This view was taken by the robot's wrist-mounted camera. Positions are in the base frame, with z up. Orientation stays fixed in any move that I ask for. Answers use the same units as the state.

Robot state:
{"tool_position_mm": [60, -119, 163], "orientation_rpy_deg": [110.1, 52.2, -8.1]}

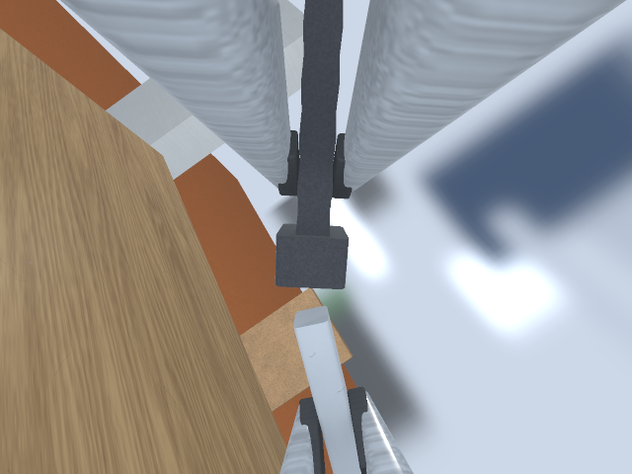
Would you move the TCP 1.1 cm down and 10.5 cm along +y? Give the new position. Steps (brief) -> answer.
Now at [60, -119, 163]
Move by [0, 105, -11]
x: 60 + 0 = 60
y: -119 + 105 = -14
z: 163 - 11 = 152
Final answer: [60, -14, 152]
